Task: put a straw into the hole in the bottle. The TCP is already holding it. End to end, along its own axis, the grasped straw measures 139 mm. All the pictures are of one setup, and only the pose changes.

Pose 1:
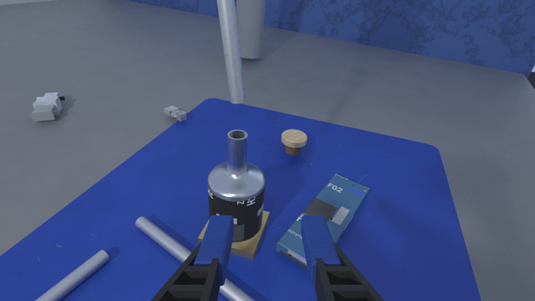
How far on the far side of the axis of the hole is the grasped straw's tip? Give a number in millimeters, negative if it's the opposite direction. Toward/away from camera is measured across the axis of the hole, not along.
0.0
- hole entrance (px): x=237, y=134
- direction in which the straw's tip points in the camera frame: [0.08, 0.88, 0.47]
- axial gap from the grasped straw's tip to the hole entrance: 25.7 mm

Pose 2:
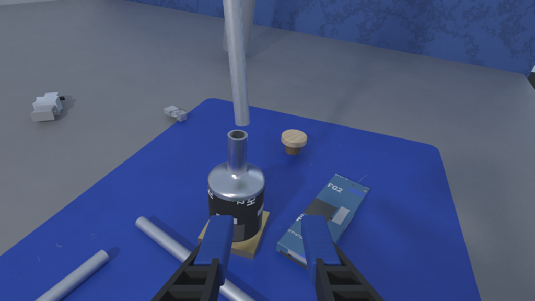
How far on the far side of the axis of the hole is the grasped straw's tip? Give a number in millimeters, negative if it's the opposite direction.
-2.5
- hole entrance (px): x=237, y=134
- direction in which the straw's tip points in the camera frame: [0.04, 0.87, 0.50]
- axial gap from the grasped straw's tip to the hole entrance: 10.7 mm

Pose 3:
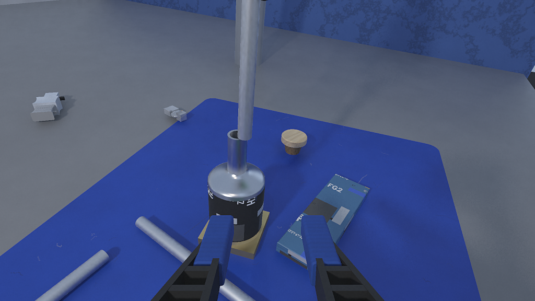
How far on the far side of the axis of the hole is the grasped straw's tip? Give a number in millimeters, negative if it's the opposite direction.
-3.4
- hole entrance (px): x=237, y=134
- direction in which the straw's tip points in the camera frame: [-0.08, 0.82, 0.57]
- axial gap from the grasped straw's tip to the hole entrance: 0.6 mm

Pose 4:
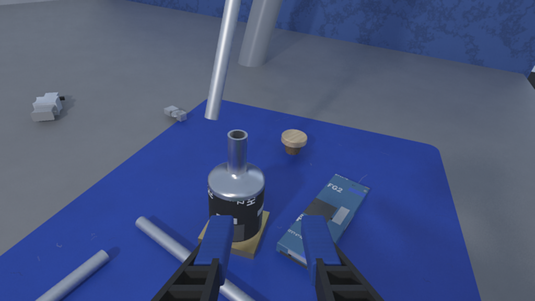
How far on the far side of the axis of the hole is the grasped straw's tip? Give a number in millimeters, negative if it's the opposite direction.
15.7
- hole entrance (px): x=237, y=134
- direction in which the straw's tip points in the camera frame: [-0.23, 0.94, 0.26]
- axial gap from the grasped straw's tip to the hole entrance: 4.7 mm

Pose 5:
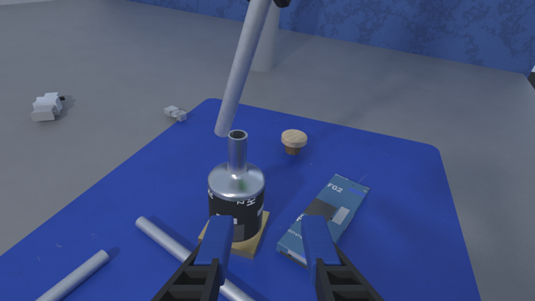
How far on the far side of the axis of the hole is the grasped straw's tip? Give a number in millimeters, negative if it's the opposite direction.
-6.1
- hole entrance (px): x=237, y=134
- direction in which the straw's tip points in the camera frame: [-0.32, 0.67, 0.67]
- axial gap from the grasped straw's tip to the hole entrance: 5.7 mm

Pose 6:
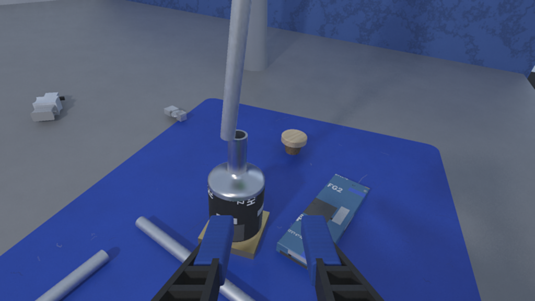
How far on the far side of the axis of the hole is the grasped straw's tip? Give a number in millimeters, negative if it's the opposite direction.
-8.2
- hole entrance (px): x=237, y=134
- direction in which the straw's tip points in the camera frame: [-0.16, 0.78, 0.60]
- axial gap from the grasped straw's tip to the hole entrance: 3.2 mm
